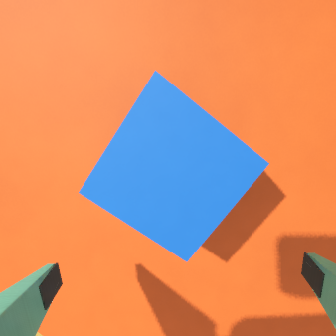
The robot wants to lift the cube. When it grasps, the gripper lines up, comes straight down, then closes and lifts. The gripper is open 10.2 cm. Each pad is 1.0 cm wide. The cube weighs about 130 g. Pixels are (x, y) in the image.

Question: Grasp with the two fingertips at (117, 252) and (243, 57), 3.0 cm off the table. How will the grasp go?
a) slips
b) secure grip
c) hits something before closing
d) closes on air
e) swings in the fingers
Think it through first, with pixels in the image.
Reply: Way in: clear.
The fingers overlap it by 2.2 cm from their tips.
Width at the pads: 5.2 cm
Once gripped, the pads press on it head-on.
Weight: about 130 g
Center of mass: (173, 165), 0.0 cm horizontally from the middle of where it's gripped
The pads can hold that.
Answer: b
